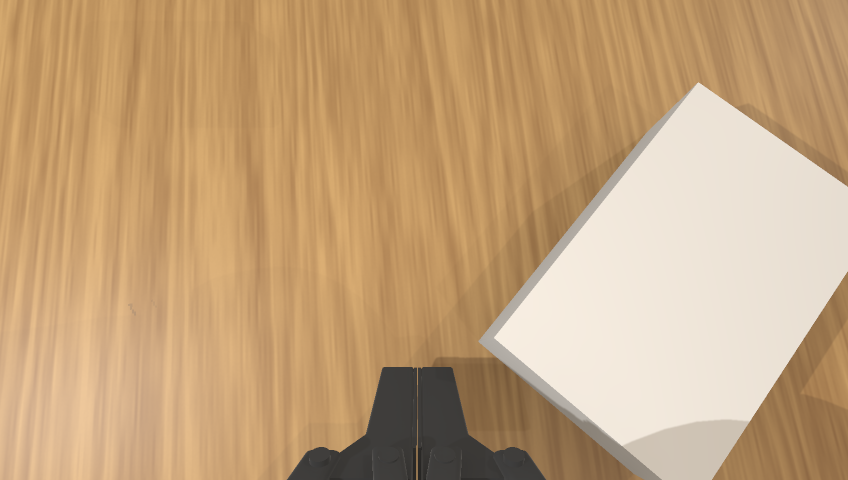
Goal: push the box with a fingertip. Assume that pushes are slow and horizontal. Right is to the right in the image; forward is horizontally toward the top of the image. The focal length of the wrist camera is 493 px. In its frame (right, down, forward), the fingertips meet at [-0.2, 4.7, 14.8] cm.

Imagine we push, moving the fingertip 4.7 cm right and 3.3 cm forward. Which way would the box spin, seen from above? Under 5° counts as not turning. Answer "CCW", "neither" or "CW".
CW

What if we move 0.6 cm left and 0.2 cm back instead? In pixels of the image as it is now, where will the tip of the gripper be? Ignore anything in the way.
[397, 402]
